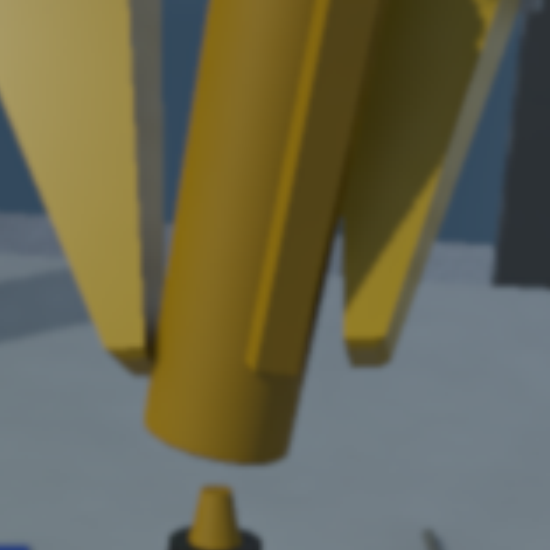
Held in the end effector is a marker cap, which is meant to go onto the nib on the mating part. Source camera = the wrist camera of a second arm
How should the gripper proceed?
Tilt the marker cap's back end 9.5 deg left, pivoting on its lower end. Shift the marker cap 6.2 mm to the near side. Then guide it straight on.
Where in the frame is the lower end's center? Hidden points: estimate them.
[216, 437]
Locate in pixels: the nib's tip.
[216, 489]
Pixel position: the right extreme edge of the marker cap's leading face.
[288, 452]
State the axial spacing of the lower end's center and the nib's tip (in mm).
3.9
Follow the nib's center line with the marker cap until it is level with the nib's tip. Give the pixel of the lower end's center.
[215, 471]
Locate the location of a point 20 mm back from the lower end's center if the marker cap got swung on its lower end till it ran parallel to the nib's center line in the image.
[220, 245]
